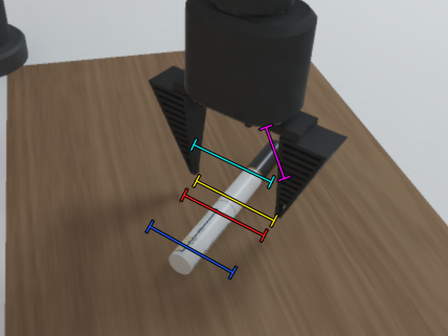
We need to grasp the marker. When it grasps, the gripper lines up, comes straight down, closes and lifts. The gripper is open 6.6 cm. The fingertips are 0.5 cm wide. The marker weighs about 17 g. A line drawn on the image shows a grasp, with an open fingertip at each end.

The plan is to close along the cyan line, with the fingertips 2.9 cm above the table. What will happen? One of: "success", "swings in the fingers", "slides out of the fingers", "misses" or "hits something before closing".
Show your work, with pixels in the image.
Open fingertips: (193, 144) and (271, 181)
Way in: clear.
Between the pads: nothing. They close 1.3 cm short of it.
Answer: misses
